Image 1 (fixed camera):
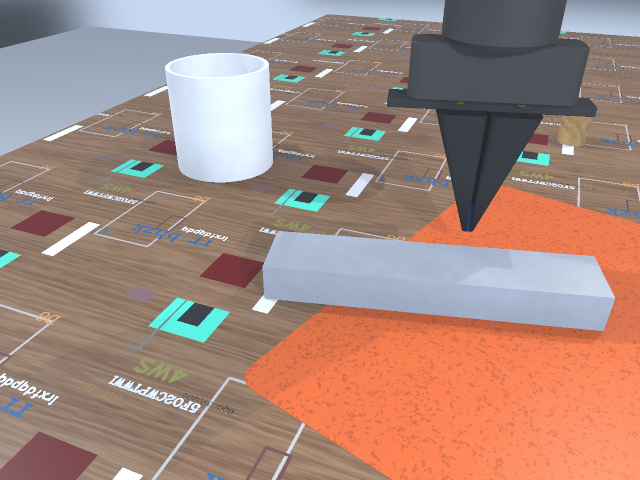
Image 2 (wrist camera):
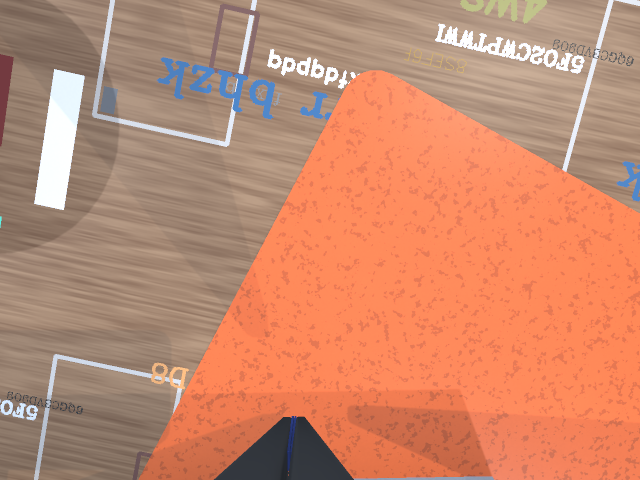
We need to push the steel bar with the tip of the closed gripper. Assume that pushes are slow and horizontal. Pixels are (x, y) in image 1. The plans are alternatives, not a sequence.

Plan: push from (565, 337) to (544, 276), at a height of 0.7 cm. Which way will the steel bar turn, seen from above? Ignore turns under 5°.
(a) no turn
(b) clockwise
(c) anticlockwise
c

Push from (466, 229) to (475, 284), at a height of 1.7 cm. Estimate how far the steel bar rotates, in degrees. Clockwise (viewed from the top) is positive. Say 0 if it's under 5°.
20

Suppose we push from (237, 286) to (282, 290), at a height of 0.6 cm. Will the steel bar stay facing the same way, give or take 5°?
Yes.

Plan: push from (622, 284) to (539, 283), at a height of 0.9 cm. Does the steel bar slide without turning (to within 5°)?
Yes.

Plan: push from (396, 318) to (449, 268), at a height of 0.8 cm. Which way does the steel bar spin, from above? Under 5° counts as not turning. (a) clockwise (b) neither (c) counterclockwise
b

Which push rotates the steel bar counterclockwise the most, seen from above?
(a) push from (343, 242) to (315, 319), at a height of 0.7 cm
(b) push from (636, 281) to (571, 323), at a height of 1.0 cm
(a)
